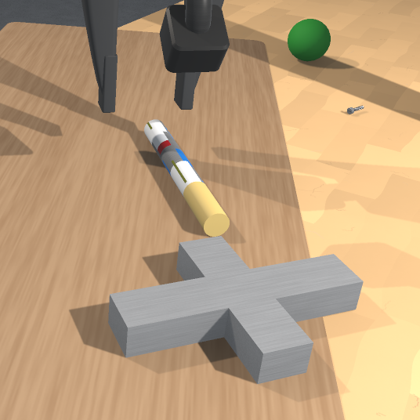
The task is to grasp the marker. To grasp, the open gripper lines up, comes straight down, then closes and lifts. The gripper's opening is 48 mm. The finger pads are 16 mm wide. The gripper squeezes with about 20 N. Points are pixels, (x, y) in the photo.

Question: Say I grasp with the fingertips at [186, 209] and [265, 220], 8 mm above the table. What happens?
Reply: It's held firmly, and lifts cleanly.
